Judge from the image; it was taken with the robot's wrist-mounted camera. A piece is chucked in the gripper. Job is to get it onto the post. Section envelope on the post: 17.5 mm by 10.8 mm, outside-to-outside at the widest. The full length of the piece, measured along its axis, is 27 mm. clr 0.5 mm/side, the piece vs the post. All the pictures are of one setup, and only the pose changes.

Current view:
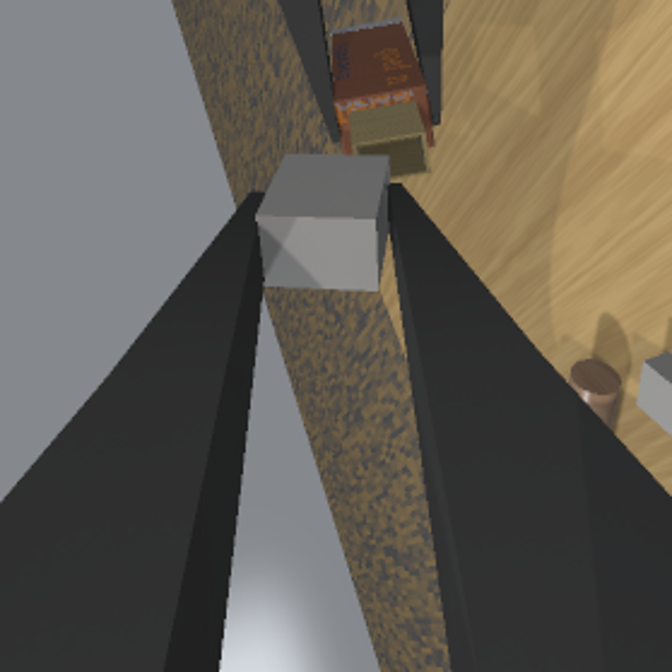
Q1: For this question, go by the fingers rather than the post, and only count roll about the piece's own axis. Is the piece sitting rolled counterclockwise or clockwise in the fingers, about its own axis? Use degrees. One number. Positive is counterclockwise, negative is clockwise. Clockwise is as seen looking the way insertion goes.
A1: -0.3

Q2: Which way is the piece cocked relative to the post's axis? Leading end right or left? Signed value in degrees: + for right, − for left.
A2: 9.7

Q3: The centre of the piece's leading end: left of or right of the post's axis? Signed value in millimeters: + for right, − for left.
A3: -12.6
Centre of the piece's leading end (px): (339, 186)
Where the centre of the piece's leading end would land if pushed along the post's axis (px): (338, 159)
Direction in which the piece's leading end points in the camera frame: [0.14, -0.42, 0.90]

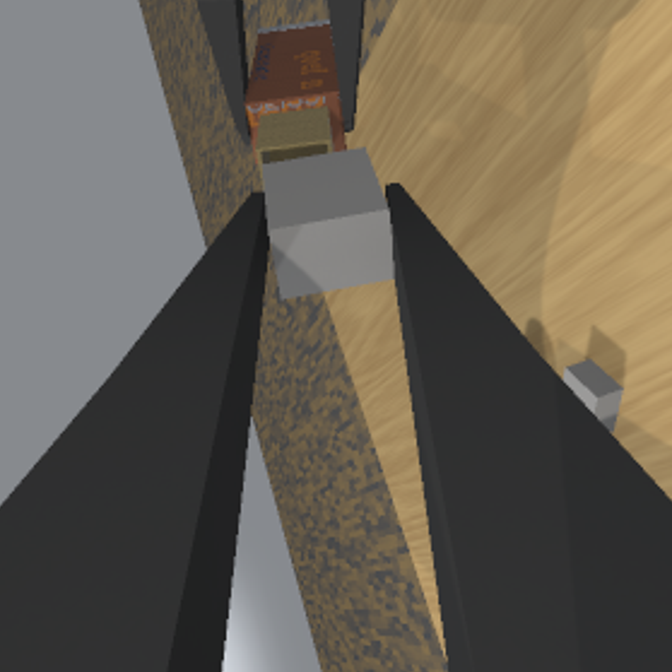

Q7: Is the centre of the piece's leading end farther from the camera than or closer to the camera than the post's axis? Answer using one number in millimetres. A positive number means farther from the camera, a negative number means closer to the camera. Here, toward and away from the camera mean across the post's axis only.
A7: -0.5

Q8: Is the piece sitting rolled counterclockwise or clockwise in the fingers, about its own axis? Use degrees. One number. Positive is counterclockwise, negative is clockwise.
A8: 3.6

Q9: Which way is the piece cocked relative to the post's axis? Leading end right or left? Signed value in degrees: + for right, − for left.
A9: -5.1

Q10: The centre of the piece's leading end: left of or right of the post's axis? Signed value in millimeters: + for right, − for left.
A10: 4.9
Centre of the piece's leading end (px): (318, 186)
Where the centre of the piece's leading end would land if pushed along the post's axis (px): (317, 163)
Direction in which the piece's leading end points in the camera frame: [-0.14, -0.42, 0.90]

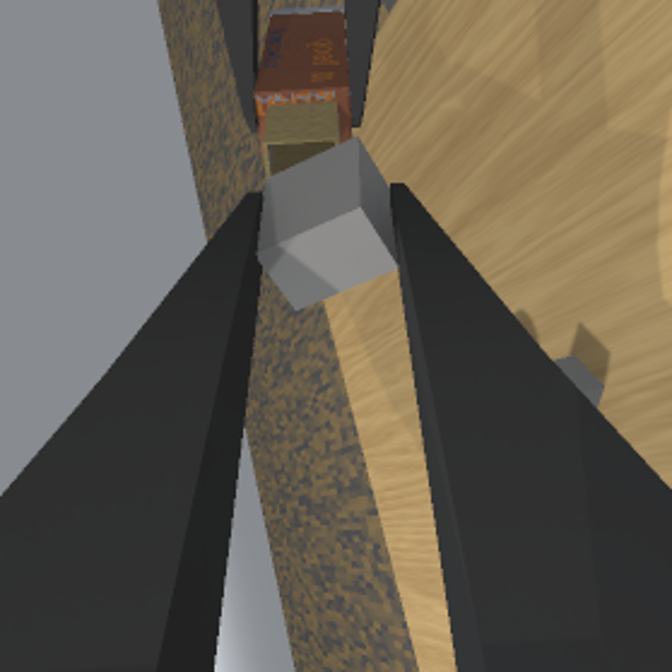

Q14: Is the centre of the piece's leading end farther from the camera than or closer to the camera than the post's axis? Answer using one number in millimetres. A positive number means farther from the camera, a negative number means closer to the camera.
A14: -0.9

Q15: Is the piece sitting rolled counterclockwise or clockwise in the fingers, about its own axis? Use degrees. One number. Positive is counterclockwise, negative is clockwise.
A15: 25.2

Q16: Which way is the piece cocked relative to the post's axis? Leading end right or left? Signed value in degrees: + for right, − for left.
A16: 1.2

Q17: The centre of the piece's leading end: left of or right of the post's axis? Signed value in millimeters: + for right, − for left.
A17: 6.2
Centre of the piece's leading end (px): (329, 184)
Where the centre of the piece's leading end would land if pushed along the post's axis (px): (328, 158)
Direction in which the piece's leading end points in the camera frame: [0.00, -0.49, 0.87]

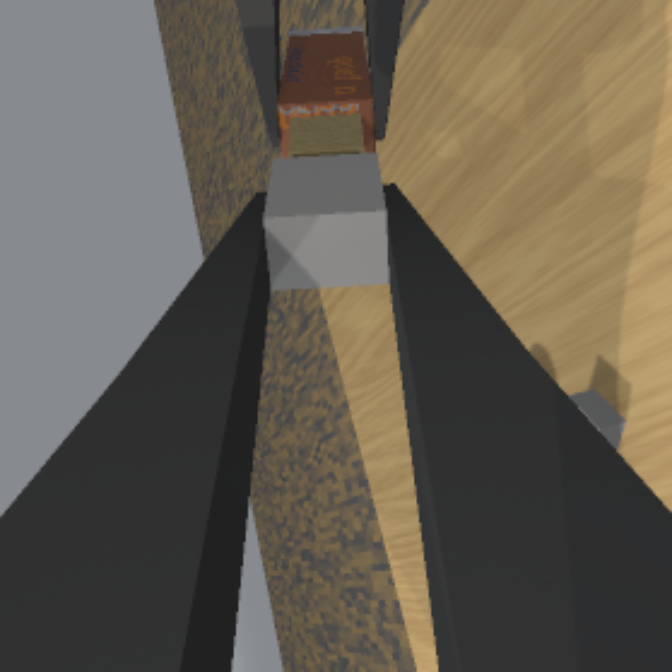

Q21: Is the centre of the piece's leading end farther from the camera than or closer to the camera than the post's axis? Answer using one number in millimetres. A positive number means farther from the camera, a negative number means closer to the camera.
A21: 0.0

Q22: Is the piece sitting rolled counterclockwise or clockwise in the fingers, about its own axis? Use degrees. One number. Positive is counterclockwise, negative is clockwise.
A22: 0.0

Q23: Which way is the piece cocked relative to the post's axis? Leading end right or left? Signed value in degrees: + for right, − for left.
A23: 0.0

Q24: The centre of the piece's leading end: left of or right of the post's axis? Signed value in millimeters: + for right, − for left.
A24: 0.0
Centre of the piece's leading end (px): (327, 187)
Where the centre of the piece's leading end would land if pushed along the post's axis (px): (327, 170)
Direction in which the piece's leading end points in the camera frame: [-0.02, -0.39, 0.92]

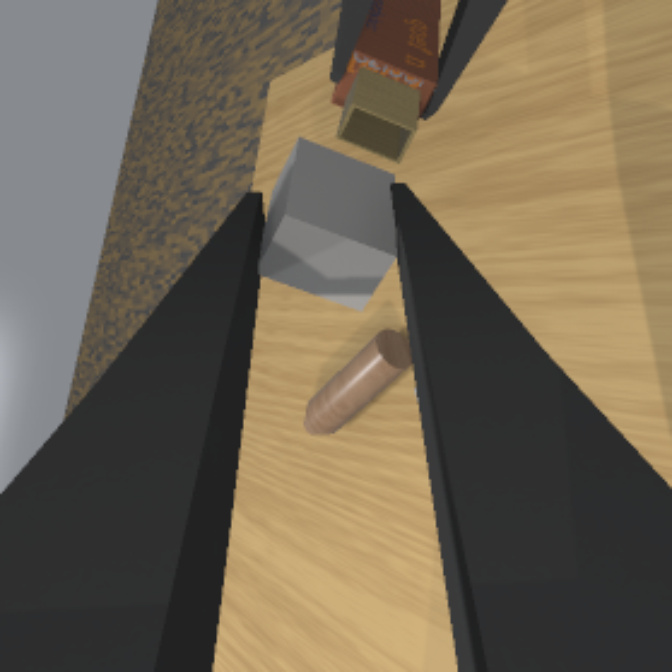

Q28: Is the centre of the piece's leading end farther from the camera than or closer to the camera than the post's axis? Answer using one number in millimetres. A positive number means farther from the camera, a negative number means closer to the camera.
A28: -1.3

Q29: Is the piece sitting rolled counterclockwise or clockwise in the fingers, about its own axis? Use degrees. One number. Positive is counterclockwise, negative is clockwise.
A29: -26.9

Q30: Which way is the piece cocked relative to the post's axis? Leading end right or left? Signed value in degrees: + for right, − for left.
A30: -4.7

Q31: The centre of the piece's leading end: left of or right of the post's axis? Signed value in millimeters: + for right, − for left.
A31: -7.5
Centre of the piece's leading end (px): (333, 182)
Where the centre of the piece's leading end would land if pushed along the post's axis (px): (347, 123)
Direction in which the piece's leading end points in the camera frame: [0.04, -0.54, 0.84]

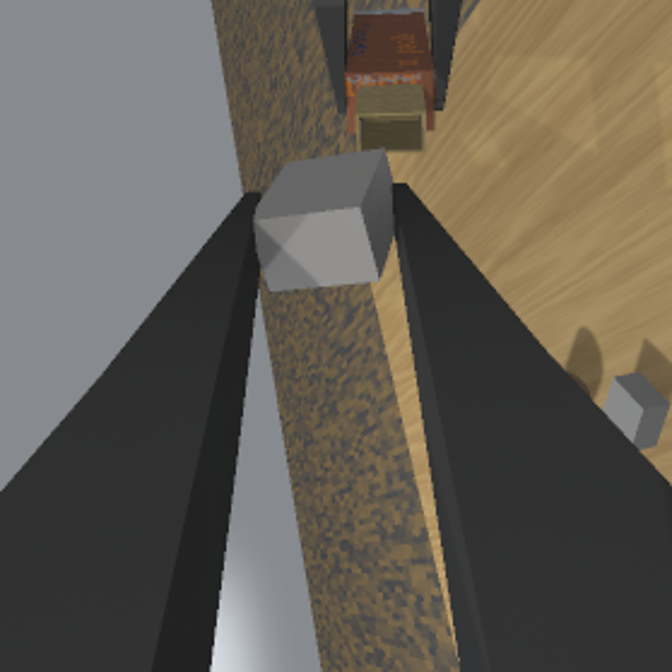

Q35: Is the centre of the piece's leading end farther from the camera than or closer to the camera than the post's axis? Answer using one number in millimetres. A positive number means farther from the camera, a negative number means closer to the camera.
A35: 2.4

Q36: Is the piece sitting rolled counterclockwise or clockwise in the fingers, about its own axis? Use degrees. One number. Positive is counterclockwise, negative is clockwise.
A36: 11.4

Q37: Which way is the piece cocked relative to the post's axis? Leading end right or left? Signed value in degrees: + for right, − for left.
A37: 9.7

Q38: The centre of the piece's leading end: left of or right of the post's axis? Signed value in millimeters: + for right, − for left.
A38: -10.3
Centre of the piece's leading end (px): (344, 187)
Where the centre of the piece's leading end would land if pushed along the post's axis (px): (349, 140)
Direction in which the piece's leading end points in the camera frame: [0.21, -0.39, 0.89]

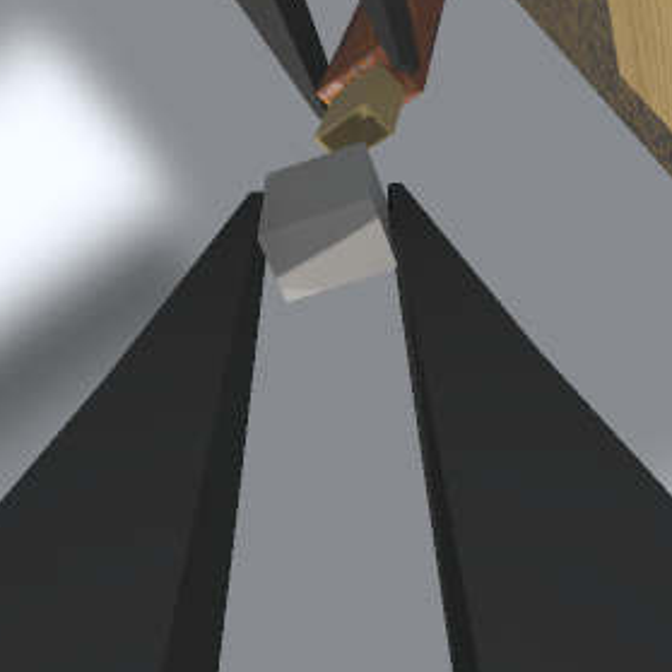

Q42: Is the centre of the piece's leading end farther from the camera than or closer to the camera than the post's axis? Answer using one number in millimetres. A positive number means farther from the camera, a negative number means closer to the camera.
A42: -2.3

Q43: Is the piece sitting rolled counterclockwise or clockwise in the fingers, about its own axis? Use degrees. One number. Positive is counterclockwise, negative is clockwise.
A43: 16.6

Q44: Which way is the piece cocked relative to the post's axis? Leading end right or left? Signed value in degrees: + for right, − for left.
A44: -8.9

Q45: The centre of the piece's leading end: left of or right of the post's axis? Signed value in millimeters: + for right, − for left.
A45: -1.6
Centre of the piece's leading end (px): (327, 187)
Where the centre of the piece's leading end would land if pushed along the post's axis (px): (350, 126)
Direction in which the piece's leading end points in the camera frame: [-0.02, -0.39, 0.92]

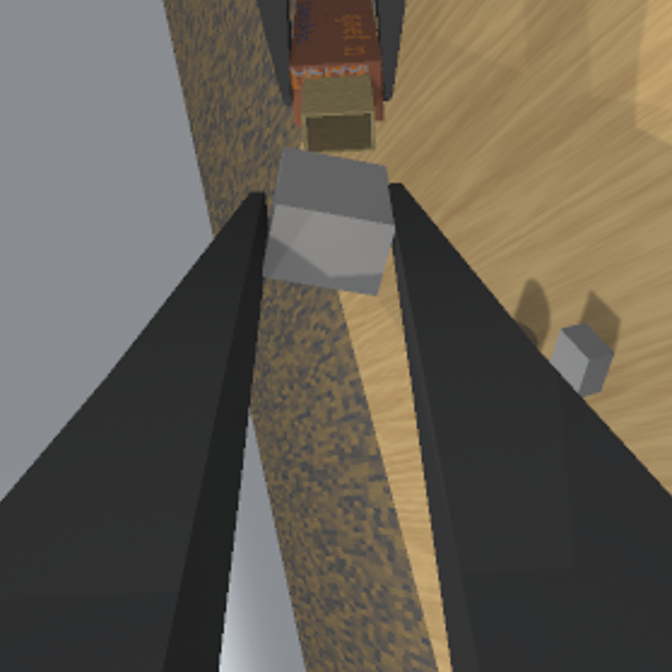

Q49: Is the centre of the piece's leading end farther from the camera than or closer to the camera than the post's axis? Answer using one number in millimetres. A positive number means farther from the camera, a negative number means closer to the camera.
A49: 2.7

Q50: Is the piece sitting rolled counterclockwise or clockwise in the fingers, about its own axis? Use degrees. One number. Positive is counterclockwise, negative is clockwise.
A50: -15.4

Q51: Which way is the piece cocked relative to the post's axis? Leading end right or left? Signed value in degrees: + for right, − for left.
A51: 0.1

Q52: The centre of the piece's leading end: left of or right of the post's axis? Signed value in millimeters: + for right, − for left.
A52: -2.9
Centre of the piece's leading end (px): (327, 187)
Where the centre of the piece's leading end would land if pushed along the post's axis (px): (327, 143)
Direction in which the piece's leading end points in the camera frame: [-0.02, -0.39, 0.92]
